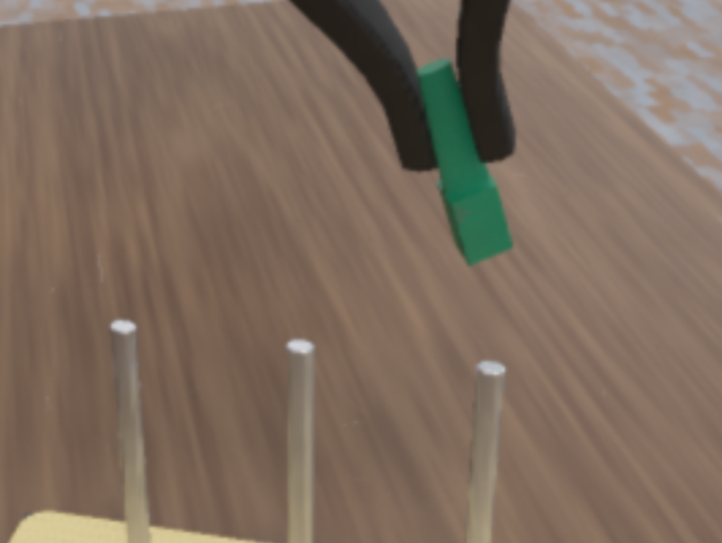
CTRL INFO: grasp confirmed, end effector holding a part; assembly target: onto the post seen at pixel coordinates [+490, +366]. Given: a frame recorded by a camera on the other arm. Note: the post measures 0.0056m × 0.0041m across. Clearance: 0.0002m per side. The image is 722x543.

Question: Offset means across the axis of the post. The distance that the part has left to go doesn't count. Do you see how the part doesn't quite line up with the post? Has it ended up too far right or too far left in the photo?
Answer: It's ended up too far left.
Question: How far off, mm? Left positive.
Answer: 3.2 mm
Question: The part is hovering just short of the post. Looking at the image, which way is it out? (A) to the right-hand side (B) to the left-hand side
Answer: B
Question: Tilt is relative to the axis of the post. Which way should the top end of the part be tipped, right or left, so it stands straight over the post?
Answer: It should be tipped right.
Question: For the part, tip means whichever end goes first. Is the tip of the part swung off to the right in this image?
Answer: Yes.
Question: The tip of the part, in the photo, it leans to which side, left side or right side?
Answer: right
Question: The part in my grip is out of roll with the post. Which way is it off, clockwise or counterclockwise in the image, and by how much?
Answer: Counterclockwise, by 26°.
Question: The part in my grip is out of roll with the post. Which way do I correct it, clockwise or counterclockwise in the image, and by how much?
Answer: Clockwise, by 26°.
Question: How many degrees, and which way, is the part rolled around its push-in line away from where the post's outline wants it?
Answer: 26° counterclockwise.
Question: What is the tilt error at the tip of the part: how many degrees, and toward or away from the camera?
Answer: 14° away from the camera
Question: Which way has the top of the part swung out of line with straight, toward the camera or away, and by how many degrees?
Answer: Toward the camera, 14°
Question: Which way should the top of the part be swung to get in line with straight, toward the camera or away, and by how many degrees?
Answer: Away from the camera, 14°
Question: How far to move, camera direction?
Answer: 34.8 mm toward the camera.
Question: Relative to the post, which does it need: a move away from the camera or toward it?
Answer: toward
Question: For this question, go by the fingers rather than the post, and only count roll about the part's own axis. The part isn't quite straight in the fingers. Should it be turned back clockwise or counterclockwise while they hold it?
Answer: It should be turned back clockwise, 26 degrees.
